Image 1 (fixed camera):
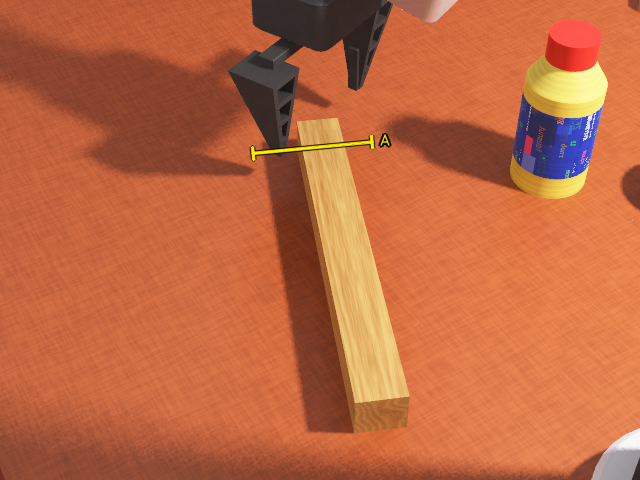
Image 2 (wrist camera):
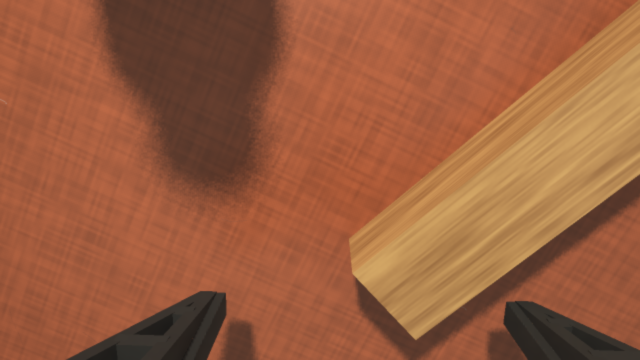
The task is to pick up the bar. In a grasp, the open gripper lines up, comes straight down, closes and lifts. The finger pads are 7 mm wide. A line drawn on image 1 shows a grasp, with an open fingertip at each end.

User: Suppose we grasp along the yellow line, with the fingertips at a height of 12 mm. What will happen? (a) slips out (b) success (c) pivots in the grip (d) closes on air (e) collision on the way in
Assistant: b
